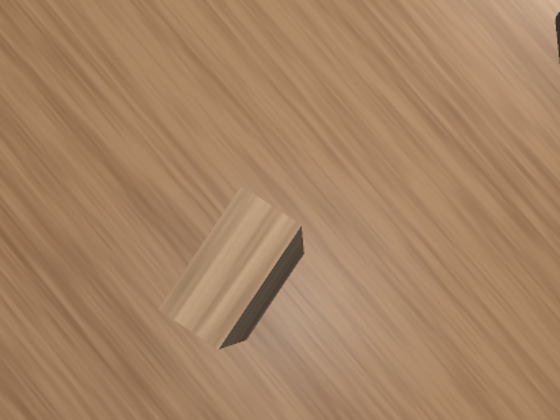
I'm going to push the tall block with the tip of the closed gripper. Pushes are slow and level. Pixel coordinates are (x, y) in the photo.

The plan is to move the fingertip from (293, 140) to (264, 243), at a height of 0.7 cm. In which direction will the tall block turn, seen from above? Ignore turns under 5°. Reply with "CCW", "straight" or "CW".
straight

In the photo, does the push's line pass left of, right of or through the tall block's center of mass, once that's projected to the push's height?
Through it

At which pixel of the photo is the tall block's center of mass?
(244, 276)

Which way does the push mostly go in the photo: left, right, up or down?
down
